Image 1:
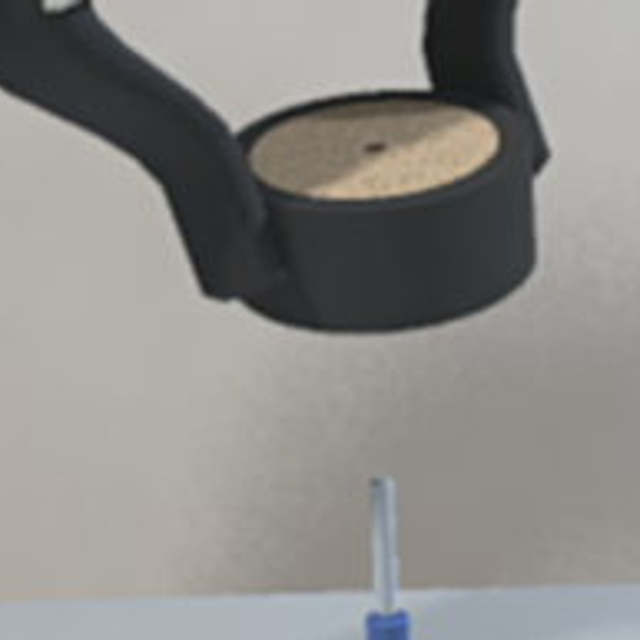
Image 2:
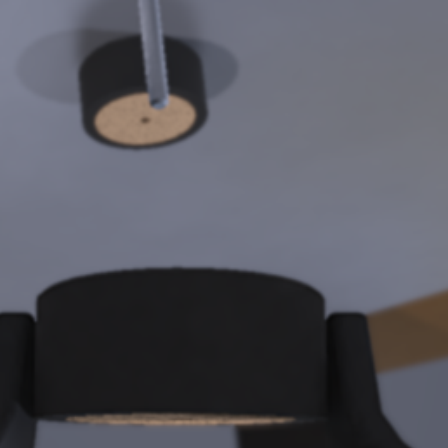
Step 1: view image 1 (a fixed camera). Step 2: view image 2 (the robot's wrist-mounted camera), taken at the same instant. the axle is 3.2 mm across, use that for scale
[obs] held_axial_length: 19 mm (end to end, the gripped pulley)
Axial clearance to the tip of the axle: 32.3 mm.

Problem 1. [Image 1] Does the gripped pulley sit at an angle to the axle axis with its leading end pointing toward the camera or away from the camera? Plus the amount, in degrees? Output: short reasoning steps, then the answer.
If it were straight, the gripped pulley would be seen about 73° from end-on
It's seen about 66° from end-on
Its back end leans 73 - 66 = 7° toward the camera, so its leading end points away from the camera
=> away, 7 degrees
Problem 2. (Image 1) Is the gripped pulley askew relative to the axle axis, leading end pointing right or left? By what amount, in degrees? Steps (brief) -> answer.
Leading end at (383, 271)
10 mm back along its center line: (377, 206)
If it were straight, that would be at (380, 203)
The difference has a component of 2.5 px left
At about 6.99 px/mm, that's 2.5 / 6.99 = 0.4 mm
Its back end leans asin(0.4 / 10) = 2° that way, so its leading end points right
=> right, 2 degrees
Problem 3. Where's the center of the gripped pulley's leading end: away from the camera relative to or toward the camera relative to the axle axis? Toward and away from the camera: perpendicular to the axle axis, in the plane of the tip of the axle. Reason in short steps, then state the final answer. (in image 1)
Image 1: leading end at (383, 271), axle at (381, 478)
Image 2: leading end at (180, 300), axle at (159, 106)
Let g be the gap along the axis, d the offset away from image 1's camera, and s the offset to the right in image 1
s ≈ 1.5 mm
In image 1 it looks 29.7 mm out along the axis: 0.94 g + 0.35 d = 29.7
In image 2 it looks 29.2 mm out along the axis: 0.87 g - 0.37 d + 0.32 s = 29.2
Solving: g = 32.3 mm, d = -1.8 mm
=> toward
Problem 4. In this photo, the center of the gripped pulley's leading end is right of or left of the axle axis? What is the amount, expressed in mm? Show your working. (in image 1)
Leading end at (383, 271), axle at (381, 478)
Gap along the axis ≈ 32.3 mm
Pushed straight on, it lands at (391, 481)
Its miss has a component of 9.8 px right
Scale that way ≈ 6.7 px/mm
Offset = 9.8 / 6.7 = 1.5 mm
=> right, 1.5 mm
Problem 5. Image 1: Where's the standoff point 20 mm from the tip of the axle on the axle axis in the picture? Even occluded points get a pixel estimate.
(376, 349)
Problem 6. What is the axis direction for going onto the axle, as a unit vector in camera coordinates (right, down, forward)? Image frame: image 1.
[0.06, 0.87, 0.49]
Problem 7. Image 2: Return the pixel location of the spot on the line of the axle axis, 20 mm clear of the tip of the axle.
(171, 222)
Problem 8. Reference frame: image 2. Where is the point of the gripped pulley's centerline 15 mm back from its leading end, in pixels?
(180, 395)
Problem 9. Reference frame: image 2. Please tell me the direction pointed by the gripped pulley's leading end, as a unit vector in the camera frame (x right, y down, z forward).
[0.00, -0.99, 0.13]
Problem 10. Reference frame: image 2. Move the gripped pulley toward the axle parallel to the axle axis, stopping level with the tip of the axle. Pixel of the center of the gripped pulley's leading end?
(160, 112)
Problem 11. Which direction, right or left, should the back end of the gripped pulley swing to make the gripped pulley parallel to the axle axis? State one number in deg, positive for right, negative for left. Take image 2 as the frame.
6
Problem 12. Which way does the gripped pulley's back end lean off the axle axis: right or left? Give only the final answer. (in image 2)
left
